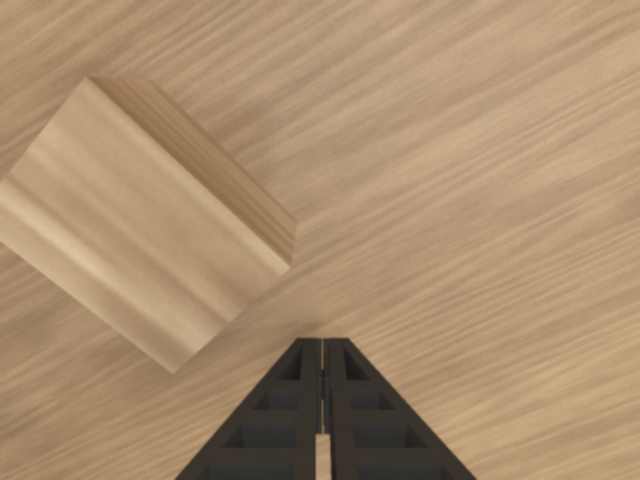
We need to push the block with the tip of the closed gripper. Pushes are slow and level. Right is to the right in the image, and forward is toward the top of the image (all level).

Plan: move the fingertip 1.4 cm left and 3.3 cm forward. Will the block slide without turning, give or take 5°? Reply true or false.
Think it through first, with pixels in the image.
The push goes from [322, 363] to [261, 240].
In the image, it goes mostly up.
The center of mass is at [162, 220]. Projected to the push's height, it's at [168, 215].
The push's line passes right of the center of mass.
Pushing up, right of the center of mass, turns it counterclockwise.
Answer: false

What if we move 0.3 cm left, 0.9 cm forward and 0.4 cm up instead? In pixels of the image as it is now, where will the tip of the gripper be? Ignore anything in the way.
[310, 340]

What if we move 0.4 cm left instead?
[306, 363]
